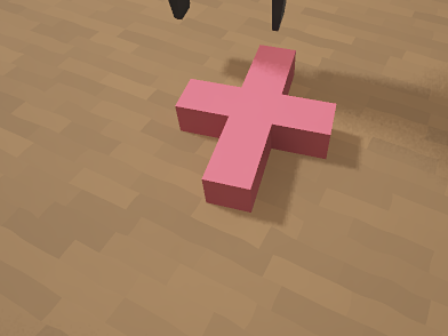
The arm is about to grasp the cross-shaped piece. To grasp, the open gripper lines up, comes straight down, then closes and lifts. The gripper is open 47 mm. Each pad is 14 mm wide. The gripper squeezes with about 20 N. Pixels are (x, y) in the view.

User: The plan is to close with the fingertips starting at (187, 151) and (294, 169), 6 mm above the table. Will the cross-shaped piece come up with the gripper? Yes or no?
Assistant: Yes
